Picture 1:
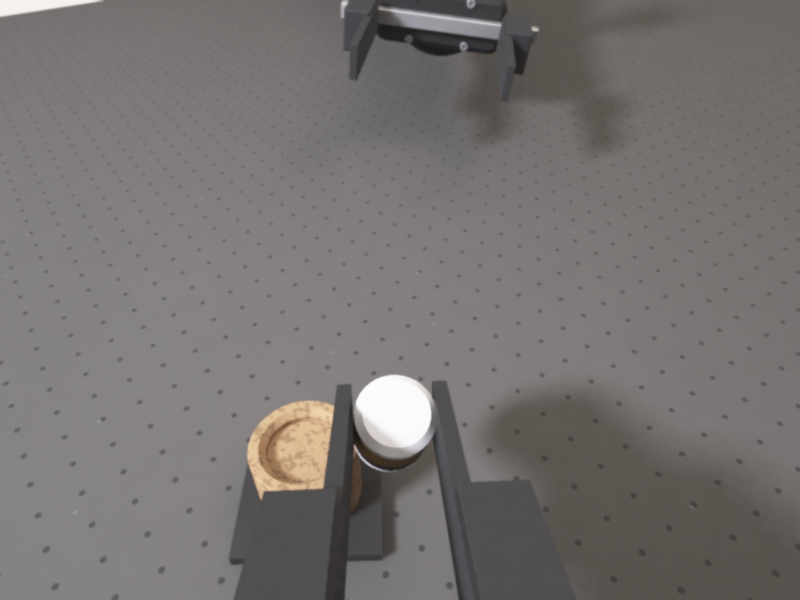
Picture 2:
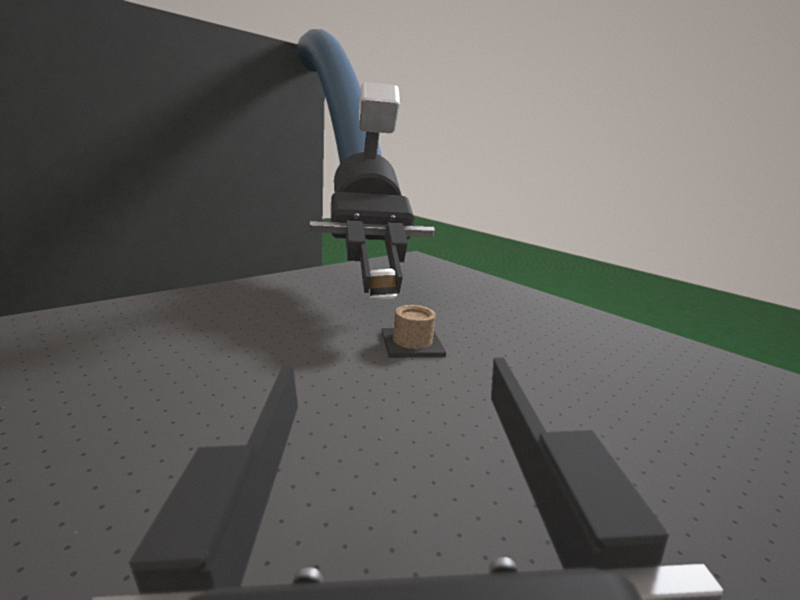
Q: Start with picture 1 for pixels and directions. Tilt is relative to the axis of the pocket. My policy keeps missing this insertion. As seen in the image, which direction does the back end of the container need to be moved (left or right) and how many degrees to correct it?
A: Left, 2 degrees
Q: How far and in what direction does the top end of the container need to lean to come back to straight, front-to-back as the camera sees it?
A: 22° away from the camera
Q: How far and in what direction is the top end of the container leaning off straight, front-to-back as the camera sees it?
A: 22° toward the camera
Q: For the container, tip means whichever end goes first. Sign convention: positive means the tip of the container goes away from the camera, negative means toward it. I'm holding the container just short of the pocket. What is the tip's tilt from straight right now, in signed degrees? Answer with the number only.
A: 22
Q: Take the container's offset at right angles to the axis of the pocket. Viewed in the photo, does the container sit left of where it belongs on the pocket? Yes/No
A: No
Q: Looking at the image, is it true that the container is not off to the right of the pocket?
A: No
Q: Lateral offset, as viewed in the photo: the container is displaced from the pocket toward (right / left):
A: Right
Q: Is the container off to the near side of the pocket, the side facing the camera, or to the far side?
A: near
